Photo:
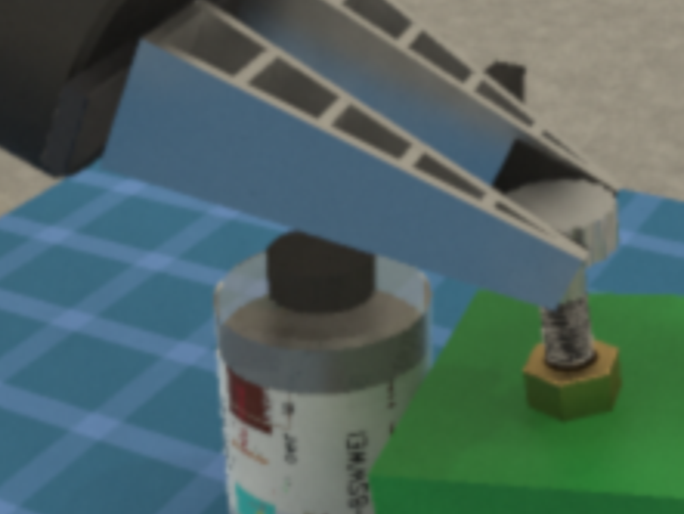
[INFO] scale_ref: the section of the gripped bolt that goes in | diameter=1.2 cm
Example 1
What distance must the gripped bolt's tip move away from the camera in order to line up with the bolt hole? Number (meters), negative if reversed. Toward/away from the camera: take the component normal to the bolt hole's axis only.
-0.0018

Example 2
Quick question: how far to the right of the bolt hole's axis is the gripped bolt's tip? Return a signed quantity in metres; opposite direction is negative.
-0.0002

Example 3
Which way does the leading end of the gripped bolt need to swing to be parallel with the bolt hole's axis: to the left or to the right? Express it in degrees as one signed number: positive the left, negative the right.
0

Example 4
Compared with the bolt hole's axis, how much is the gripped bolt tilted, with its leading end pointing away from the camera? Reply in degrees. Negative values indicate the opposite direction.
1

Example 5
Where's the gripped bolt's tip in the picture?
(569, 353)

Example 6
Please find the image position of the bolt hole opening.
(570, 358)

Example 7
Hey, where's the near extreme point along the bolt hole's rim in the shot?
(572, 372)

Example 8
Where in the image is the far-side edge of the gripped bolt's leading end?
(567, 341)

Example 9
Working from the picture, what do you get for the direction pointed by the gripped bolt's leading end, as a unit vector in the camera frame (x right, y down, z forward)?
[0.15, 0.89, 0.44]

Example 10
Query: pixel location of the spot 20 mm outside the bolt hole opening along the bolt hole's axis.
(562, 284)

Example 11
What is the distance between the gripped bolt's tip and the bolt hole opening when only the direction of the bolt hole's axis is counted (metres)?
0.0003 m

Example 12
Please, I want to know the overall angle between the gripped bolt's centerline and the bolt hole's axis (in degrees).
1°
